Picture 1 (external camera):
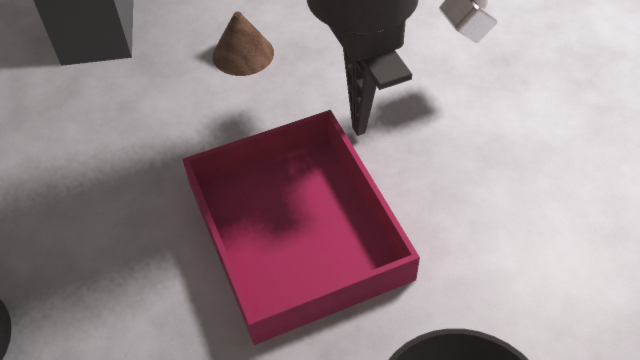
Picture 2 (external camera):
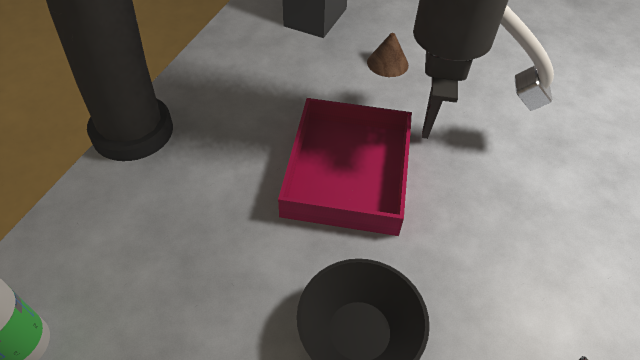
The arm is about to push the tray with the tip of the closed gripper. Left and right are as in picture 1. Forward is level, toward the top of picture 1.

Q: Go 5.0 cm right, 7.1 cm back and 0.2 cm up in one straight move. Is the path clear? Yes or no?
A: Yes
